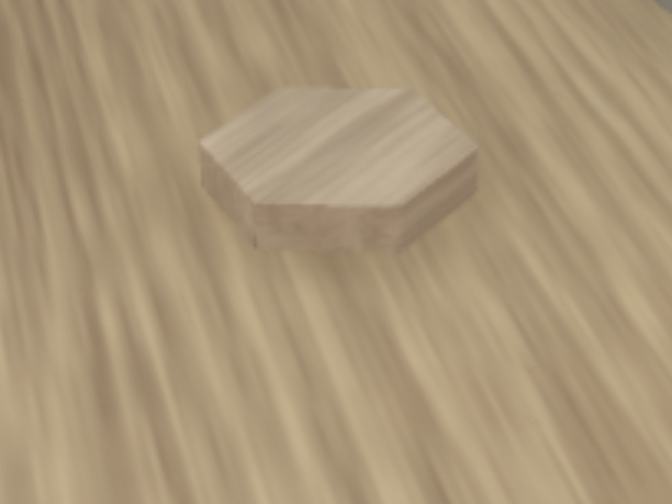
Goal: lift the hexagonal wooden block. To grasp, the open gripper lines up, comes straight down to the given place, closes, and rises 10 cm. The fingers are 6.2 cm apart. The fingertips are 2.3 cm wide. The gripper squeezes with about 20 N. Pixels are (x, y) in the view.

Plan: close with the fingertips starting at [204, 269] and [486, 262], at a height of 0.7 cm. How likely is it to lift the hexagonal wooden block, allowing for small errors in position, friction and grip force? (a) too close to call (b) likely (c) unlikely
c
